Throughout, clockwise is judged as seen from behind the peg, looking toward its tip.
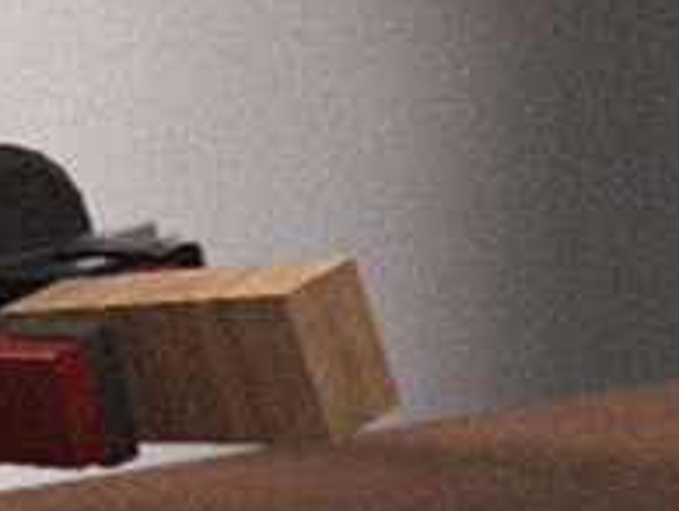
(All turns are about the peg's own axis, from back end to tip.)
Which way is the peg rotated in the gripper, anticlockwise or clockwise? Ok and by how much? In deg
Clockwise, 6°
